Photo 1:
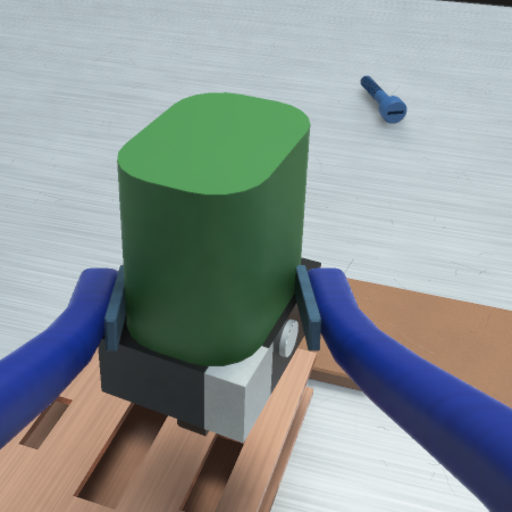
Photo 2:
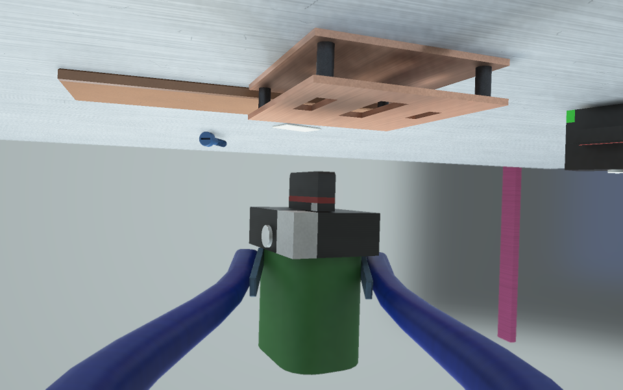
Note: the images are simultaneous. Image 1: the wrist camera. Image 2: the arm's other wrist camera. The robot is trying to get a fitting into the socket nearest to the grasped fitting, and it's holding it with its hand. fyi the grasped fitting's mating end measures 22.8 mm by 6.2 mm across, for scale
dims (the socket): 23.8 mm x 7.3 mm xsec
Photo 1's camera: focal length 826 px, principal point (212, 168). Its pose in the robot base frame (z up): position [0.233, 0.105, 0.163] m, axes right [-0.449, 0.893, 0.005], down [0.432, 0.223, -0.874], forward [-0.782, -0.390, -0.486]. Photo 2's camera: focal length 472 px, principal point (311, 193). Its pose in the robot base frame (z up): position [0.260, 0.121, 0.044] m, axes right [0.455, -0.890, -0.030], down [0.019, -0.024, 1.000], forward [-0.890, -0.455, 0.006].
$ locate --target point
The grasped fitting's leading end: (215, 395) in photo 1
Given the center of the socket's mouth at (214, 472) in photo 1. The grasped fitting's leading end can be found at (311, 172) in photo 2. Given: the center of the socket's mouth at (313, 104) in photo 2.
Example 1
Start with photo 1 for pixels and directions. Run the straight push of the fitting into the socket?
No. Twist the fitting 4.9° counterclockwise, as seen from its rear end. Then slide it straight in.
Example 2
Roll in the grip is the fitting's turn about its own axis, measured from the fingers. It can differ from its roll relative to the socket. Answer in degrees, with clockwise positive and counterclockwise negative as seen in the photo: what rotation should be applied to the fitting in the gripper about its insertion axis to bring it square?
-25.3°
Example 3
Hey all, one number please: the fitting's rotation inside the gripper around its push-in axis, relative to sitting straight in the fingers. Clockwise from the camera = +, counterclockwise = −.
25.3°
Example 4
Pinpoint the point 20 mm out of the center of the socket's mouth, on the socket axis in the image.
(214, 406)
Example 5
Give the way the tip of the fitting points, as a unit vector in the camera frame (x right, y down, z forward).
[0.00, 0.87, 0.49]
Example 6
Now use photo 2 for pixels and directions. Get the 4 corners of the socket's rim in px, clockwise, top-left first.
(292, 109), (316, 97), (338, 99), (311, 110)
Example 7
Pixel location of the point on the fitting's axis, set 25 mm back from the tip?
(309, 246)
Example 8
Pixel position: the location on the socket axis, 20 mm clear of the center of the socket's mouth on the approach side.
(312, 164)
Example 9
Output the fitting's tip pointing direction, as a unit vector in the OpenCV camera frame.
[0.03, -1.00, -0.01]
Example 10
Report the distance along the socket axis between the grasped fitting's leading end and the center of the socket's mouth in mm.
23 mm
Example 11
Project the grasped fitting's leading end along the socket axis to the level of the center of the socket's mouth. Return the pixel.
(313, 104)
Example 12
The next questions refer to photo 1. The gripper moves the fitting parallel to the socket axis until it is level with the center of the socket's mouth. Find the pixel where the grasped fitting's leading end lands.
(214, 471)
